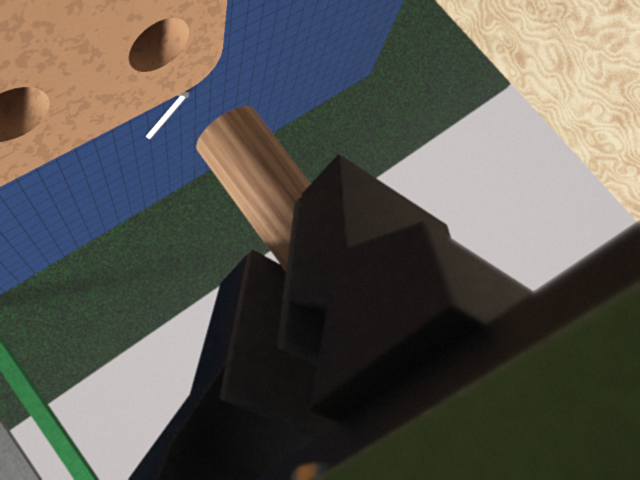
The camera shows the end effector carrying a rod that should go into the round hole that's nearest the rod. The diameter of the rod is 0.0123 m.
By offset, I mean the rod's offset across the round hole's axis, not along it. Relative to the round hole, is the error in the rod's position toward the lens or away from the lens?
Toward the lens
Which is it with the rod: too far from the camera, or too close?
Too close to the camera, 2 mm.
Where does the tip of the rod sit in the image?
[226, 130]
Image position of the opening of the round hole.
[159, 45]
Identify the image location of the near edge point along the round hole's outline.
[146, 29]
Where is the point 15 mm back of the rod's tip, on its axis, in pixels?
[276, 197]
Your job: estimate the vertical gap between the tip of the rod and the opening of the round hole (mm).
21 mm
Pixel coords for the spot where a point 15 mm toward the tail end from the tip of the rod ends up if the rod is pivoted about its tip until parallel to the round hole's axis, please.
[278, 195]
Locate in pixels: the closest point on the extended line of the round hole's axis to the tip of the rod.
[229, 132]
